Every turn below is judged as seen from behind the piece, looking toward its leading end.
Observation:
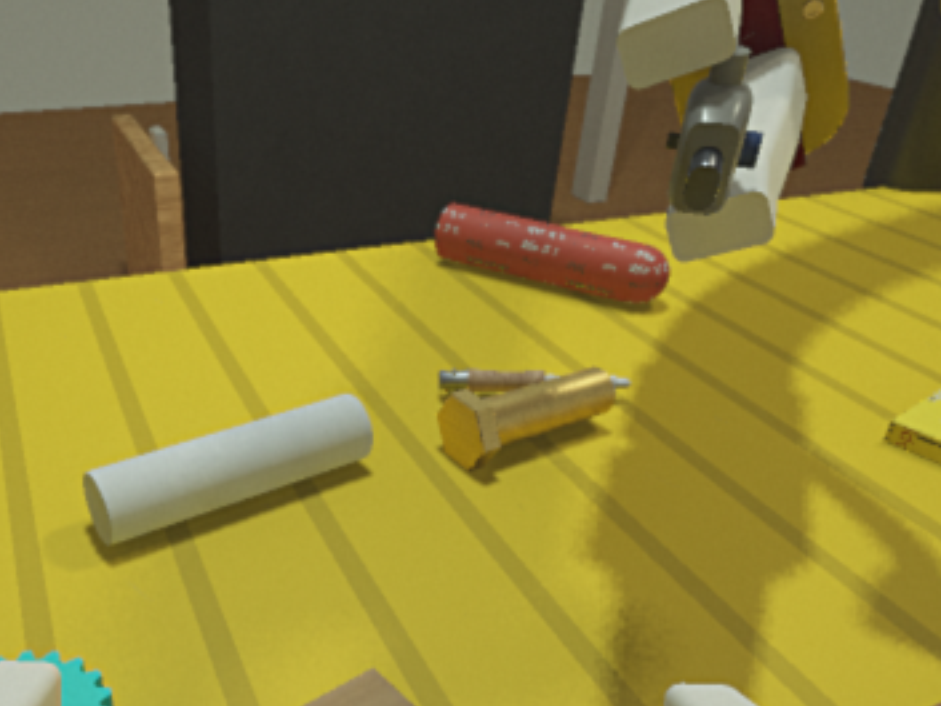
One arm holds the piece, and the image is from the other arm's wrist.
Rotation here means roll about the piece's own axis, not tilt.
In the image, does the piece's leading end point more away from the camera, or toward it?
toward
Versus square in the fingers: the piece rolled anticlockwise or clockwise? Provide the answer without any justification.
anticlockwise
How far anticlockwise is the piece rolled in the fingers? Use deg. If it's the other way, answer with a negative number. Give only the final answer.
24.3
